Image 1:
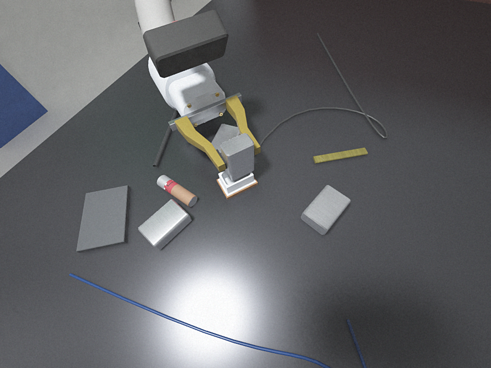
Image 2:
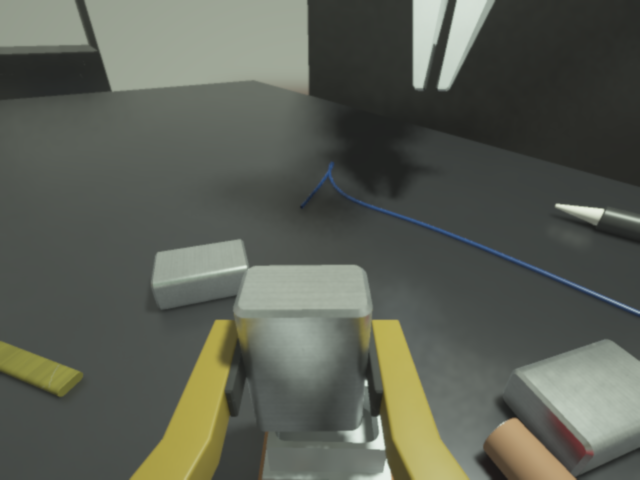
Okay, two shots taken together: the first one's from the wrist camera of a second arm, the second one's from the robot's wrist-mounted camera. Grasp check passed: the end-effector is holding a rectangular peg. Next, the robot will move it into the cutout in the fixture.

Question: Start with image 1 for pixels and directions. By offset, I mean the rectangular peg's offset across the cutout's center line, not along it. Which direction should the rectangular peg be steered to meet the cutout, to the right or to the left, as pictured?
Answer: It should be steered to the left.
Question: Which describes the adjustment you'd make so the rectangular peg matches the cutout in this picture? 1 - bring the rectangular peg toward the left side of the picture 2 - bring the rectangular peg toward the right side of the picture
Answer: 1
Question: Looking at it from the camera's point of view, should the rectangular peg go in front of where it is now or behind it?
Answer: front
